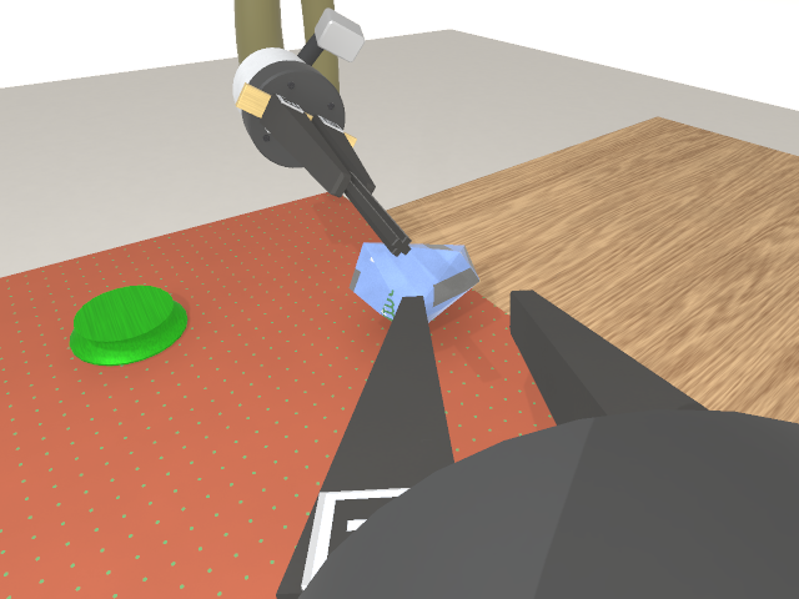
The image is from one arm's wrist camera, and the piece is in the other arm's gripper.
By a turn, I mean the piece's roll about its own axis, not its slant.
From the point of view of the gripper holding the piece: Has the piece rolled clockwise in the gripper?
no

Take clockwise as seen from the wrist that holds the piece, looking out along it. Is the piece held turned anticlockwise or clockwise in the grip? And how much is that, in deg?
anticlockwise, 14°

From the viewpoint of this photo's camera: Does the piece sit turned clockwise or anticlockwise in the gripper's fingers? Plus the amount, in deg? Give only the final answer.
clockwise, 14°

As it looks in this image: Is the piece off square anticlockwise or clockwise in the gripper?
clockwise
